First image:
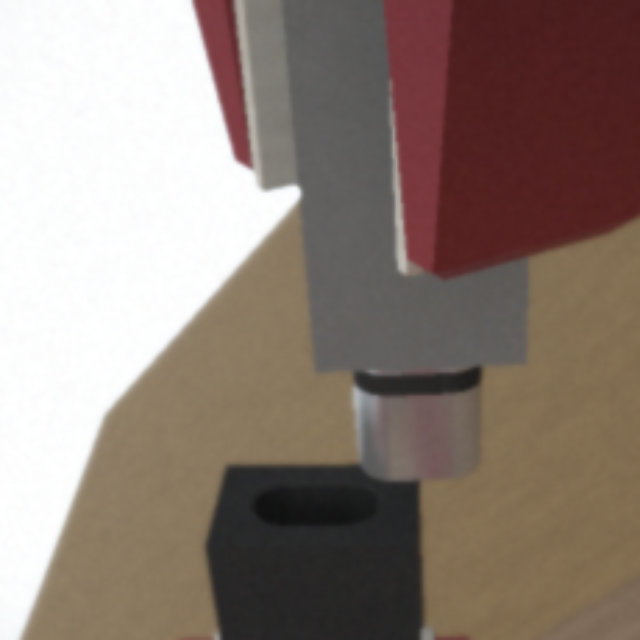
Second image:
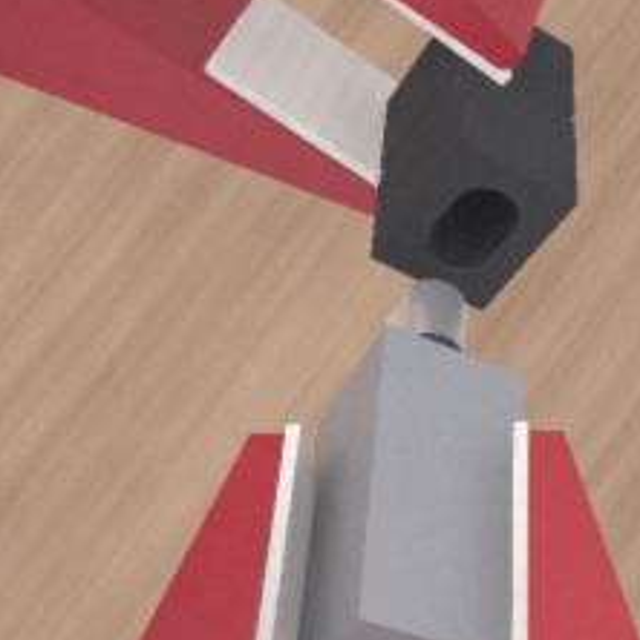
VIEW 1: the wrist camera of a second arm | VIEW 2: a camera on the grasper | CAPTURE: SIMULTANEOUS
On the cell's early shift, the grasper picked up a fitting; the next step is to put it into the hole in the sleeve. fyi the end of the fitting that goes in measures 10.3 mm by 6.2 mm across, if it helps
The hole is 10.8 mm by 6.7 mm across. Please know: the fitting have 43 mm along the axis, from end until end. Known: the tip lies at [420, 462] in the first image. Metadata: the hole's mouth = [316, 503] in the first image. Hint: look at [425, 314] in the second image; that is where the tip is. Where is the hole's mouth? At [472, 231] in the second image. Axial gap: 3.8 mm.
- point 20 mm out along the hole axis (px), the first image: [295, 273]
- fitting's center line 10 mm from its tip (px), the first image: [417, 349]
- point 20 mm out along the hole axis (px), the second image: [466, 380]
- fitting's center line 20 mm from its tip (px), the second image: [414, 466]
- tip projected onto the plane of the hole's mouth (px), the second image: [426, 288]
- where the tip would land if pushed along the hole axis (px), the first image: [422, 501]
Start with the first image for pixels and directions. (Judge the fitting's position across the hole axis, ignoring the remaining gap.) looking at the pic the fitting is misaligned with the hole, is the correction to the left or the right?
to the left
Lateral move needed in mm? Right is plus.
-9 mm
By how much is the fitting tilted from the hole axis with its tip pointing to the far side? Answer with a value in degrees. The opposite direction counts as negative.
0
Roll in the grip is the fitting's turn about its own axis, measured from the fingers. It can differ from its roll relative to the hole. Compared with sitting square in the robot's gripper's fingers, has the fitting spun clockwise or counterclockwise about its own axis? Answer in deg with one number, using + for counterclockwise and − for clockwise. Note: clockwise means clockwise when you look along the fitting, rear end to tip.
-31
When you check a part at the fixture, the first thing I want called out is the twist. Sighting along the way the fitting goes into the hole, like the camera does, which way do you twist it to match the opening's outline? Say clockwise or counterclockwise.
clockwise
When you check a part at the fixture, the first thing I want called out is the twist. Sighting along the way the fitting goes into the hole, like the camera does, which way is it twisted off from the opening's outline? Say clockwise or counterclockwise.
counterclockwise
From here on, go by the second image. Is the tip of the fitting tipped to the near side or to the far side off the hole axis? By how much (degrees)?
0 degrees
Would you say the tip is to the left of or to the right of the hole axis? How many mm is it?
4 mm left
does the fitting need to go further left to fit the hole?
no
